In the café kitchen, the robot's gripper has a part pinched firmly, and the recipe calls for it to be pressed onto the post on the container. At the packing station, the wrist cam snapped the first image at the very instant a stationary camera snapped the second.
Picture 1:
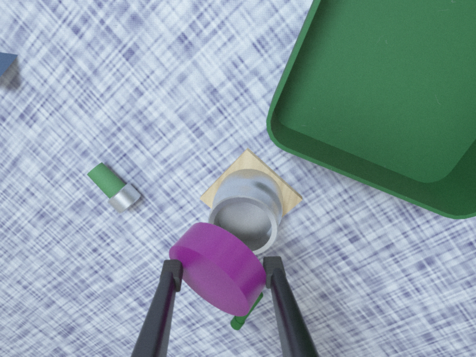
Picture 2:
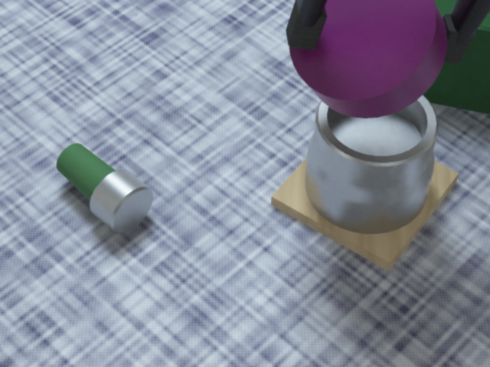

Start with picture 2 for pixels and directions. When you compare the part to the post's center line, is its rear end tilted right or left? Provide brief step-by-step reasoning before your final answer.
Leading end at (374,49)
10 mm back along its center line: (366,38)
If it were straight, that would be at (377,29)
The difference has a component of 9.2 px left
At about 2.82 px/mm, that's 9.2 / 2.82 = 3.3 mm
Its rear end leans asin(3.3 / 10) = 19° that way, so its leading end points right
Answer: left
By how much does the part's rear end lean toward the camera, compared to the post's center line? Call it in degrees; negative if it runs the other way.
25
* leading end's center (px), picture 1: (226,257)
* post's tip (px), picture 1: (242,227)
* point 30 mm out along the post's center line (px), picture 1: (235,255)
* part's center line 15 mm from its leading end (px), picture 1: (210,277)
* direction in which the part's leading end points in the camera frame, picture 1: [0.55, -0.59, 0.59]
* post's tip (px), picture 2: (377,118)
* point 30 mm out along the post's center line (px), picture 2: (386,62)
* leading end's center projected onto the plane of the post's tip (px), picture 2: (364,115)
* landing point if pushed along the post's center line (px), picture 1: (235,224)
